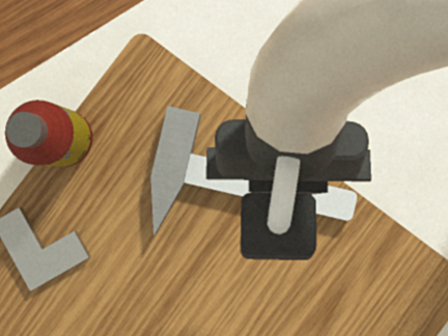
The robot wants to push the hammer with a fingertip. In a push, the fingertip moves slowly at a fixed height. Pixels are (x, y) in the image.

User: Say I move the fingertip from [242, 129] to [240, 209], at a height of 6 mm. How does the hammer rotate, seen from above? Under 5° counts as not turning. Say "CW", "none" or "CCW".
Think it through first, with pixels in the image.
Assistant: In the image, it goes mostly down.
The center of mass is at [181, 162].
The push's line passes right of the center of mass.
Pushing down, right of the center of mass, turns it clockwise.
Answer: CW
